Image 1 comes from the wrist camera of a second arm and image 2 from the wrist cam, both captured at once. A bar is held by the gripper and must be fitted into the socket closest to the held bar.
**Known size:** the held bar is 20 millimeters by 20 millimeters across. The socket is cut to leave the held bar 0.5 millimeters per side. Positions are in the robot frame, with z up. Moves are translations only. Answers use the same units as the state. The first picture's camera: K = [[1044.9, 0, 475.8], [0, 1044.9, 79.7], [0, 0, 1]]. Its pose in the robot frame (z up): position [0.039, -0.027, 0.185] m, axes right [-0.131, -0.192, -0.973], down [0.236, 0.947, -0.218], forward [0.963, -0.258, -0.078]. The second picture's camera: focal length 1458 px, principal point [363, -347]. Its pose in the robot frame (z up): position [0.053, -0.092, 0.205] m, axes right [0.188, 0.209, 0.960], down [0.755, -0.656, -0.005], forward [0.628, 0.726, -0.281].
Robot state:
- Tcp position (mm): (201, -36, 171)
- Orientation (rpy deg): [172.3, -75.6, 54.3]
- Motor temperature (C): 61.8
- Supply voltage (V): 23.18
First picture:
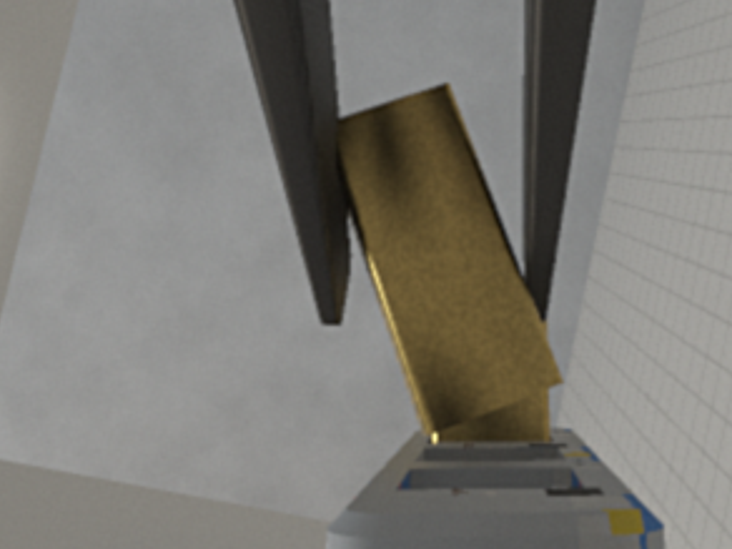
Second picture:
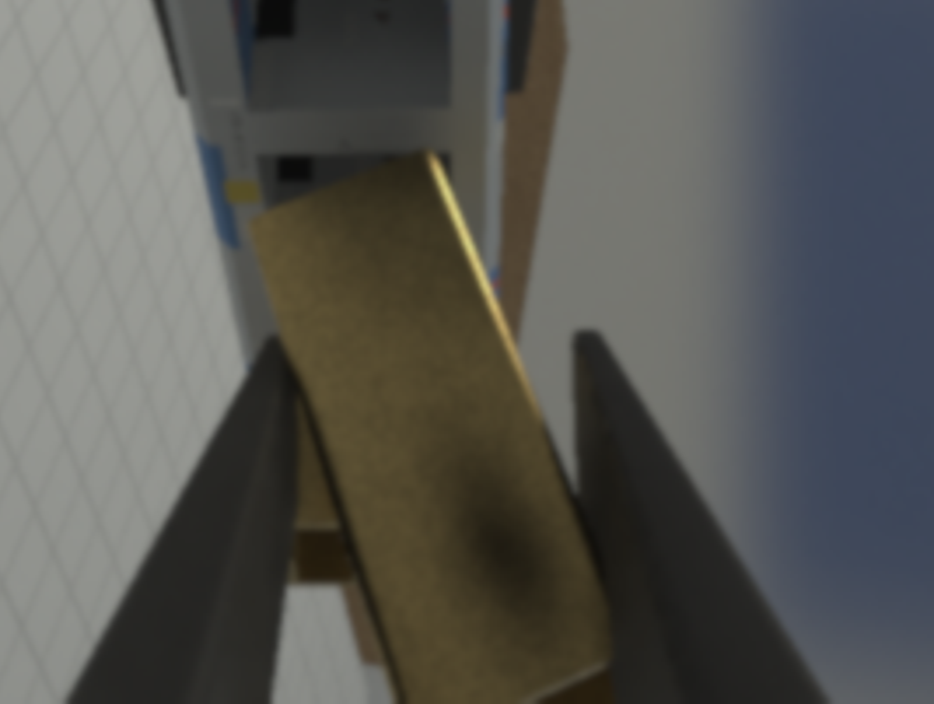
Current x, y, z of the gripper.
(201, -36, 171)
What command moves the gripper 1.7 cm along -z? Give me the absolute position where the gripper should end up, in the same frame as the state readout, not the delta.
(201, -36, 154)
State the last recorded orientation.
[172.3, -75.6, 54.3]
